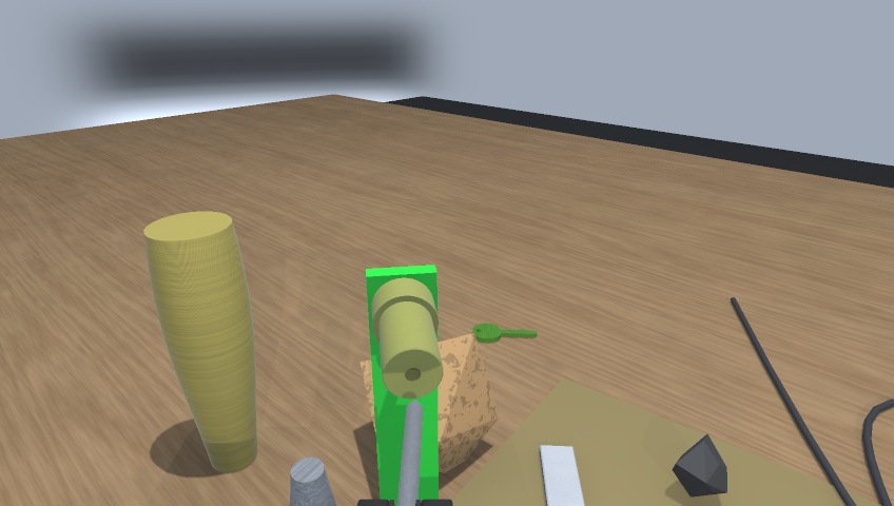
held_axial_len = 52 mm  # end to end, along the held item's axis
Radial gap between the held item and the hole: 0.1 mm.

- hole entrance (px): (412, 374)
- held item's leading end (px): (415, 402)
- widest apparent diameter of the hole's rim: 16 px
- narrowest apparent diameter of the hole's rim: 13 px
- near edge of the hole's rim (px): (412, 368)
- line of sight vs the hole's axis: 36°
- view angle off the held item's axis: 38°
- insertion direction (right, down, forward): [-0.14, -0.40, 0.90]
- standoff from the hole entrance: 11.6 mm
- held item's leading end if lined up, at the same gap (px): (416, 401)
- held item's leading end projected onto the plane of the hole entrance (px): (411, 375)
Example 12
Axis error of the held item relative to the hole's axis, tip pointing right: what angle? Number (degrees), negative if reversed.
8
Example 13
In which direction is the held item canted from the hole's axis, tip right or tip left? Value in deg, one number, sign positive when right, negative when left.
8
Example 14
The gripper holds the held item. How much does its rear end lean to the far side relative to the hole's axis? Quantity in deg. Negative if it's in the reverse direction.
-1
